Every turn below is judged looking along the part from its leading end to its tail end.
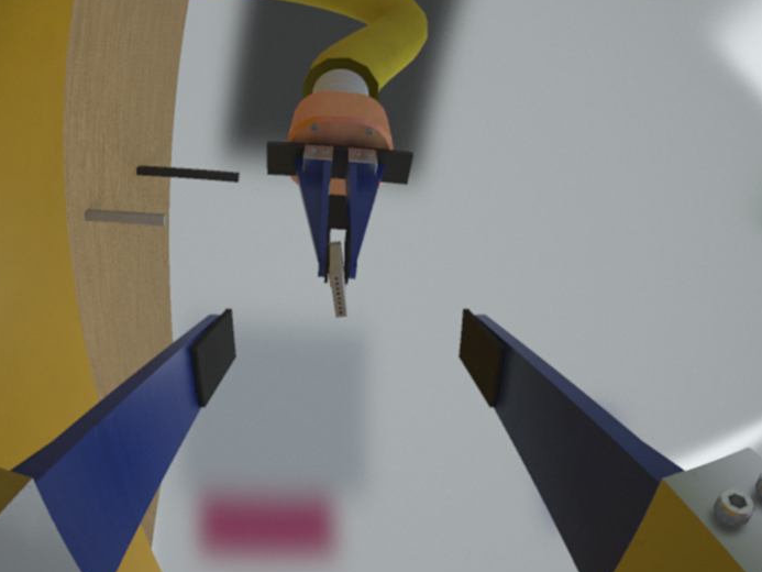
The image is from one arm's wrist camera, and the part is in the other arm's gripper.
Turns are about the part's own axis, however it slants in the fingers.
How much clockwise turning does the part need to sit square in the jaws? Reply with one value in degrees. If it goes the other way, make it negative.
11
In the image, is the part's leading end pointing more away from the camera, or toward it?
Toward
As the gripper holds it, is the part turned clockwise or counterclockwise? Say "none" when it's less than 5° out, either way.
Counterclockwise
